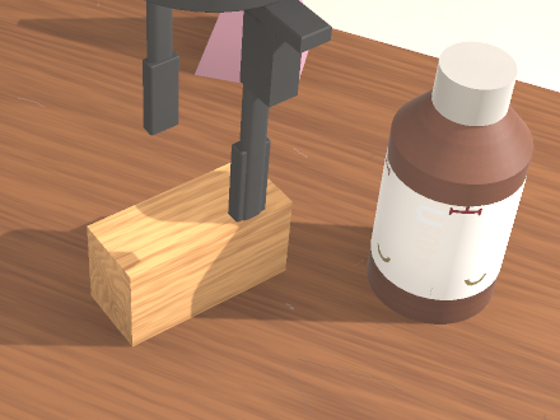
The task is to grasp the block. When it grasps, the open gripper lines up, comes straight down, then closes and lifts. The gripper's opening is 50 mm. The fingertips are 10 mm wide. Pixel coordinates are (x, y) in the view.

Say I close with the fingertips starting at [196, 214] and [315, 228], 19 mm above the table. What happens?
A finger hits the block on the way in.
